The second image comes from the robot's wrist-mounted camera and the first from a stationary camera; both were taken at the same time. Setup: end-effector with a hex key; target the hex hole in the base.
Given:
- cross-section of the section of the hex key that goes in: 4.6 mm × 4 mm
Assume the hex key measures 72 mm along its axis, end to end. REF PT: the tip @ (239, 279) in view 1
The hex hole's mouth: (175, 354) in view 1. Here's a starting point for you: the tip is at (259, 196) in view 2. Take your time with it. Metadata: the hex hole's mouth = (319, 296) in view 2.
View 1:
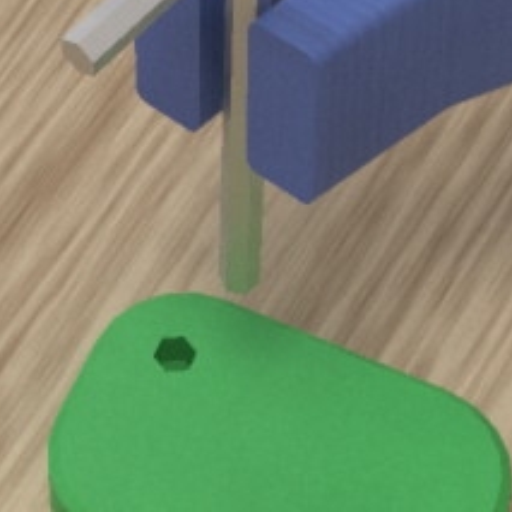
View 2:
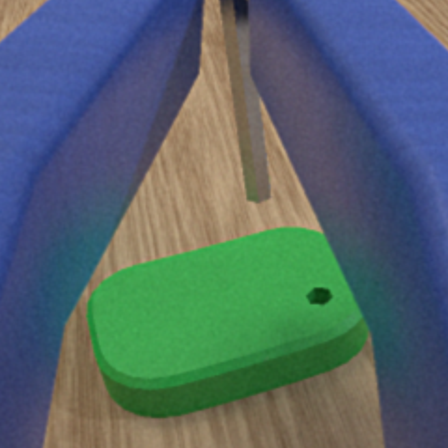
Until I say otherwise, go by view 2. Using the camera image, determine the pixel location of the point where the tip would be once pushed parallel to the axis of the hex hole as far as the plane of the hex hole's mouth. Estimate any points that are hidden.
(272, 304)
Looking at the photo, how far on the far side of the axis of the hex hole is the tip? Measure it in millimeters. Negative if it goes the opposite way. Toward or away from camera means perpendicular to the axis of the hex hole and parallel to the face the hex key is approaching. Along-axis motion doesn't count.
-1
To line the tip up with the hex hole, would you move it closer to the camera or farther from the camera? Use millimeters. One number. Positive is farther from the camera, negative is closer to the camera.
+1
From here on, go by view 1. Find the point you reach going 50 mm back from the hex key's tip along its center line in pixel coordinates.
(247, 19)
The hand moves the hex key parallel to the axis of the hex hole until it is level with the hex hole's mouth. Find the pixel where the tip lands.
(235, 393)
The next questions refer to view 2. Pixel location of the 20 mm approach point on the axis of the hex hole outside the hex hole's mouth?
(312, 213)
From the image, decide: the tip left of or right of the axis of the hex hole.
Left
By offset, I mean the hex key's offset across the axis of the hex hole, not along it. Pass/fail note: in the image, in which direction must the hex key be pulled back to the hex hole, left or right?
Right
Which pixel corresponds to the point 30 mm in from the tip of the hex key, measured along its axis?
(237, 33)
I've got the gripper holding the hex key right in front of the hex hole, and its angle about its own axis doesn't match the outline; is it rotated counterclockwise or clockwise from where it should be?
It's rotated 17° clockwise from where it should be.
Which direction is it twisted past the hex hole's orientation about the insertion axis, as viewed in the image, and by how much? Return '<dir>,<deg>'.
clockwise,17
